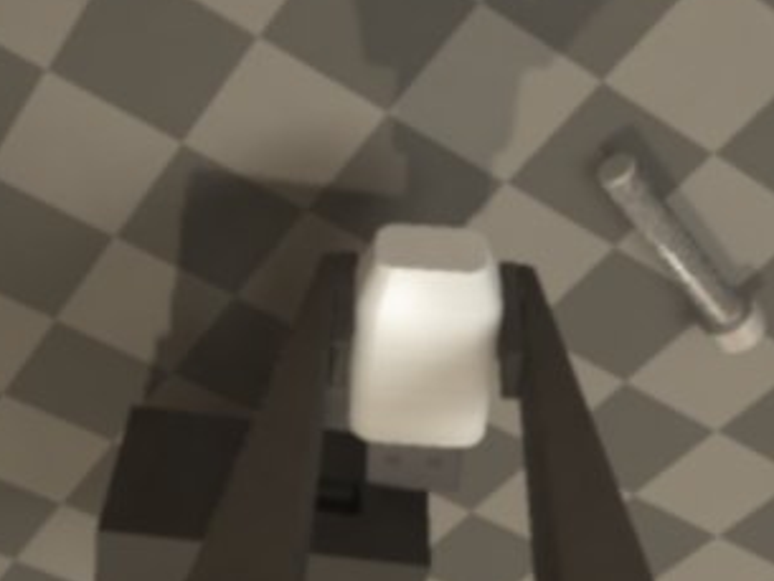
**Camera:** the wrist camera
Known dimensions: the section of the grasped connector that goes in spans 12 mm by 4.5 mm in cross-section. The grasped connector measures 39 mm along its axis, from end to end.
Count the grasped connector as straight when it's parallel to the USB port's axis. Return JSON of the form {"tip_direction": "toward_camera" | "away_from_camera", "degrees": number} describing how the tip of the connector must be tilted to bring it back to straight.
{"tip_direction": "toward_camera", "degrees": 1.8}

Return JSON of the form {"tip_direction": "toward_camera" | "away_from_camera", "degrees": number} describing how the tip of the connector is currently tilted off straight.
{"tip_direction": "away_from_camera", "degrees": 1.8}

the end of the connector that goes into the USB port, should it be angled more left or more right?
left

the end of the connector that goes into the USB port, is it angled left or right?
right

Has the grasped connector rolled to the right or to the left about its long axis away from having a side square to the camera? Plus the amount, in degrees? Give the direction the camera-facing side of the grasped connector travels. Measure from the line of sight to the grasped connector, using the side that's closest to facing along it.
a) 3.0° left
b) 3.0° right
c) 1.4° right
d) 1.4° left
b

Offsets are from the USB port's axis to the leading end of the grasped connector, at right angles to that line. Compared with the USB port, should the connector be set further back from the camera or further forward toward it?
Further forward

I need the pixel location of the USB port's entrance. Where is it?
x=315, y=493

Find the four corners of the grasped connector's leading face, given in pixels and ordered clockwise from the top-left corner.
x=366, y=457, x=457, y=463, x=457, y=493, x=364, y=487

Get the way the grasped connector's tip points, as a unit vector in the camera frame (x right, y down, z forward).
[-0.04, 0.85, 0.52]

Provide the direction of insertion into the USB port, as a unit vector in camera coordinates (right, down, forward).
[-0.17, 0.84, 0.51]

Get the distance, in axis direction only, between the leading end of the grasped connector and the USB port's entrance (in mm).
3.5

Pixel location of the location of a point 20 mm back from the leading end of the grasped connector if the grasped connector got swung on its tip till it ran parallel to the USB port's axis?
x=441, y=368

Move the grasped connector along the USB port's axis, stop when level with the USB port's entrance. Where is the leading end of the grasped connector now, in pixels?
x=406, y=492

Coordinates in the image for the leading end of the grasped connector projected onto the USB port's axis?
x=318, y=475
